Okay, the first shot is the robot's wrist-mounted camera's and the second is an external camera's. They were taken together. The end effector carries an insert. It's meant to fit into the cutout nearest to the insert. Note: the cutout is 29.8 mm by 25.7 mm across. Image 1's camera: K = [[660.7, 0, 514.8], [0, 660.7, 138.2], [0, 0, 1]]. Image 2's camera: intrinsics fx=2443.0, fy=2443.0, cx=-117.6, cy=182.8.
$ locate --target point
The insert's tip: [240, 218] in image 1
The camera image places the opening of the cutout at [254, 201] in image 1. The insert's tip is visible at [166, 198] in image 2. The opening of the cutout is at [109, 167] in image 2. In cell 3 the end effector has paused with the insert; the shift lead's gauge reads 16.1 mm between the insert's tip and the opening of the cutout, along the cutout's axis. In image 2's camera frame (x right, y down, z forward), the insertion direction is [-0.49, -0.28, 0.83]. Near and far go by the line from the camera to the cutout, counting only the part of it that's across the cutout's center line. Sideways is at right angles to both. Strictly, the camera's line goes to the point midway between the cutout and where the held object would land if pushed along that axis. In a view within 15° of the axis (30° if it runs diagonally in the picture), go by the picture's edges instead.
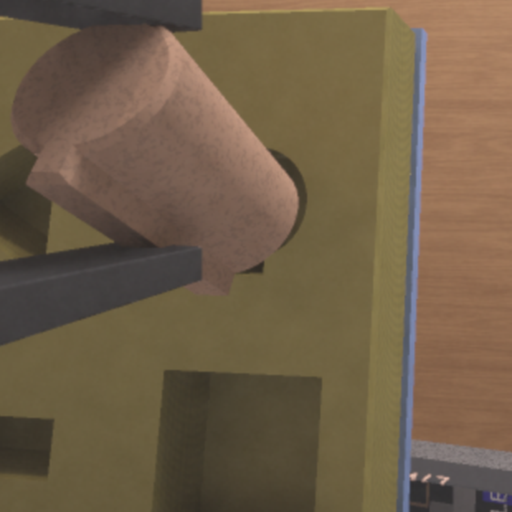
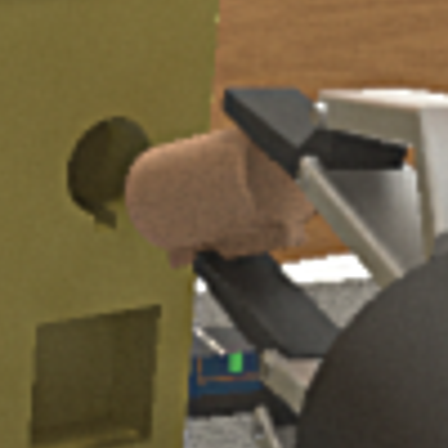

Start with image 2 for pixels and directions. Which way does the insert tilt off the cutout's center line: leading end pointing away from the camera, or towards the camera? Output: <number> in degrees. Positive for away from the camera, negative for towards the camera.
11.4

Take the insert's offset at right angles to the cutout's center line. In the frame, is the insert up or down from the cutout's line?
It's down from the line in the frame.
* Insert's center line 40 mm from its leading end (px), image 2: [265, 176]
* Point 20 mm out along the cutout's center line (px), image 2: [157, 189]

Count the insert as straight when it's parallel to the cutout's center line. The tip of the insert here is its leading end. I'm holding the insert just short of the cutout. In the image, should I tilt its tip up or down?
Up

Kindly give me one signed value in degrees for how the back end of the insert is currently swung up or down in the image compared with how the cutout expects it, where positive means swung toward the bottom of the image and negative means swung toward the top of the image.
-21.2°

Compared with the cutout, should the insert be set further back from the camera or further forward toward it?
Further forward

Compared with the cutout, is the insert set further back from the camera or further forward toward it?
Further back
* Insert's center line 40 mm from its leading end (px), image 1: [123, 108]
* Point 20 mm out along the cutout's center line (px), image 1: [204, 196]
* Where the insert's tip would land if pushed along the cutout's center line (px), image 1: [277, 219]
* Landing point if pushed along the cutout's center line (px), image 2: [128, 180]
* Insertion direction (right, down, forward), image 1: [0.13, 0.14, 0.98]
